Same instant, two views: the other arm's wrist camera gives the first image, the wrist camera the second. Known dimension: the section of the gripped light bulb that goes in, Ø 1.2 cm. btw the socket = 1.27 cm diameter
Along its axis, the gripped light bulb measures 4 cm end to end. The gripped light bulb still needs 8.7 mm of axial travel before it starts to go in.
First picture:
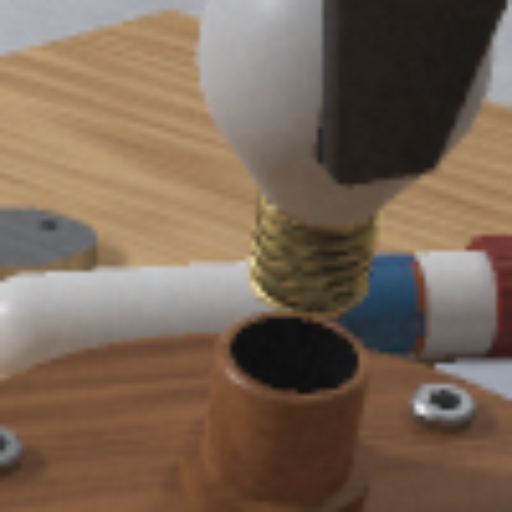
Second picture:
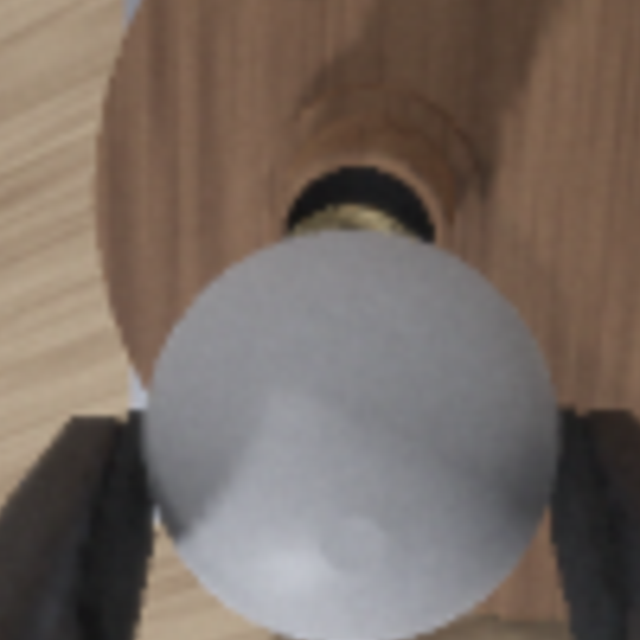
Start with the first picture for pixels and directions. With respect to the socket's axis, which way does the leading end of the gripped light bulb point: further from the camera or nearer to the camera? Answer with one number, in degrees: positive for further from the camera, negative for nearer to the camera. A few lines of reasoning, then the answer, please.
If it were straight, the gripped light bulb would be seen about 56° from end-on
It's seen about 50° from end-on
Its tail end leans 56 - 50 = 6° nearer to the camera, so its leading end points further from the camera
Final answer: 6
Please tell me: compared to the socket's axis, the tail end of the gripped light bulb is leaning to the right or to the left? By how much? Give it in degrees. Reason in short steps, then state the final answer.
Leading end at (307, 281)
10 mm back along its center line: (320, 201)
If it were straight, that would be at (322, 195)
The difference has a component of 0.7 px to the left
At about 10.67 px/mm, that's 0.7 / 10.67 = 0.1 mm
Its tail end leans asin(0.1 / 10) = 1° that way, so its leading end points to the right
Final answer: Left, 1°
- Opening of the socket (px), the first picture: (294, 354)
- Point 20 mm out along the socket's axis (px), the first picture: (323, 184)
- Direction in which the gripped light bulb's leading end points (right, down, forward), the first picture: [-0.02, 0.70, 0.71]
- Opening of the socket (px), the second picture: (359, 239)
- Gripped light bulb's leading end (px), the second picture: (350, 273)
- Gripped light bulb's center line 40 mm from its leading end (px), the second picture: (352, 540)
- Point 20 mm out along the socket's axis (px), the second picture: (335, 325)
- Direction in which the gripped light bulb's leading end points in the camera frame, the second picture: [-0.02, -0.43, 0.90]
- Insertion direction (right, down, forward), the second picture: [0.07, -0.37, 0.92]
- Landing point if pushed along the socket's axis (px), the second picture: (359, 238)
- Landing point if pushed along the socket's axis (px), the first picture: (295, 354)
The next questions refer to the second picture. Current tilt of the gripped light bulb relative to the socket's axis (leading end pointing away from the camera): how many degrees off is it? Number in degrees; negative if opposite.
-2
